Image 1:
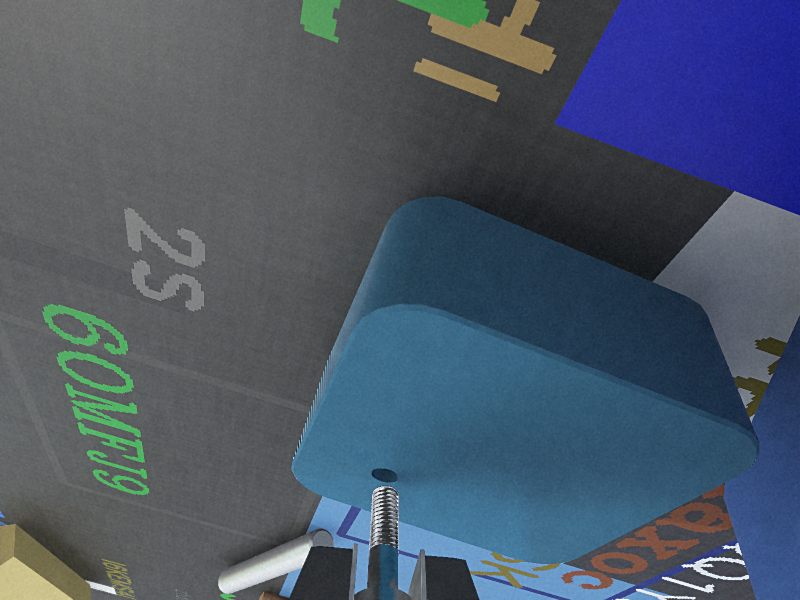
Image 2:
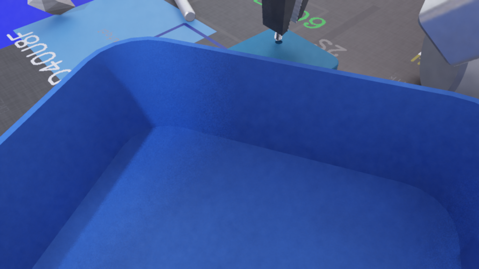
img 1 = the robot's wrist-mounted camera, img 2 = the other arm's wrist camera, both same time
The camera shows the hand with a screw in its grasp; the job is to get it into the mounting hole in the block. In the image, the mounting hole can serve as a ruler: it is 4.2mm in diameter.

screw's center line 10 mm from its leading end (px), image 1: [383, 559]
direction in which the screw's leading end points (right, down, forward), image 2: [-0.07, 0.49, 0.87]
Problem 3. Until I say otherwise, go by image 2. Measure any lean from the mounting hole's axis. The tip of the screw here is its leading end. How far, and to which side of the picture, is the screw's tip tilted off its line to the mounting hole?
6° to the left
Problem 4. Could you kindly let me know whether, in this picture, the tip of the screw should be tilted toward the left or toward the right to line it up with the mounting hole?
The tip should be tilted toward the right.
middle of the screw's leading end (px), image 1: [385, 493]
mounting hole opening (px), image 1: [384, 475]
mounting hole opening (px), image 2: [278, 41]
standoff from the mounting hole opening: 2.5 mm
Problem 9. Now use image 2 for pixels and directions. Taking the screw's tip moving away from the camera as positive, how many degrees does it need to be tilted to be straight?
-12°
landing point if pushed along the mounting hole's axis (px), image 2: [277, 42]
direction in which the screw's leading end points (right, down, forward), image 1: [0.01, -0.53, 0.85]
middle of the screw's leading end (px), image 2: [277, 38]
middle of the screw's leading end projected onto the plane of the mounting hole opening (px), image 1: [388, 477]
